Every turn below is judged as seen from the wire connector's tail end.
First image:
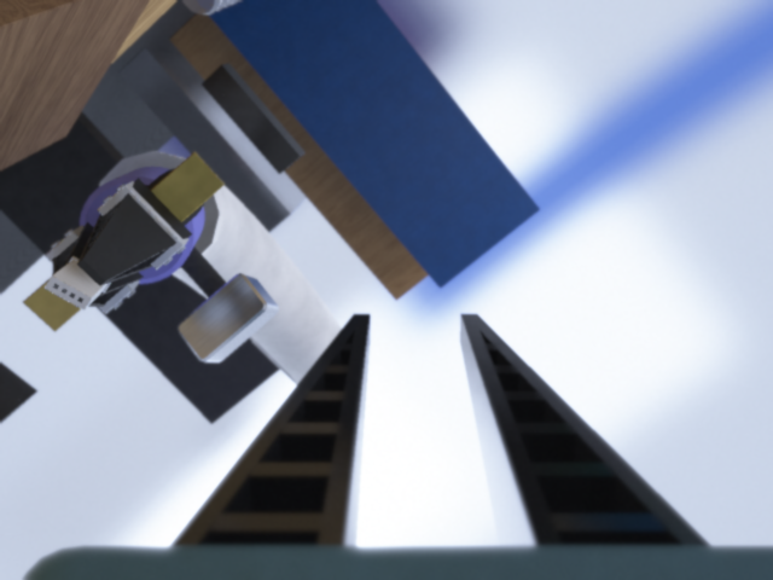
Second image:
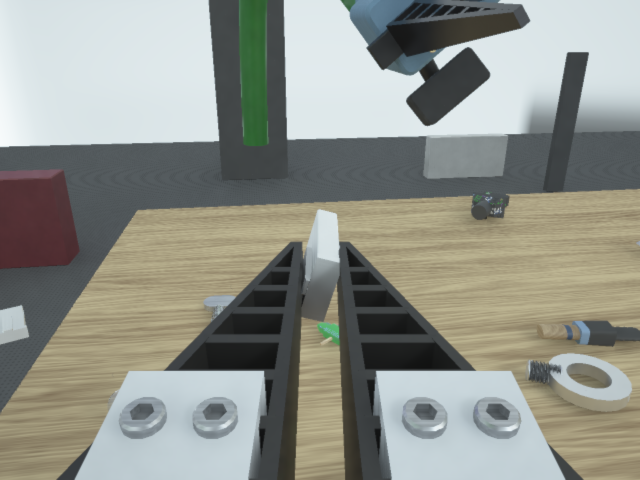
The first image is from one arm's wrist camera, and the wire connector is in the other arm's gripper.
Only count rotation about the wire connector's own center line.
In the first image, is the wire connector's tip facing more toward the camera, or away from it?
toward
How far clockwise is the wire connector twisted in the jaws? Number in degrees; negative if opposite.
15
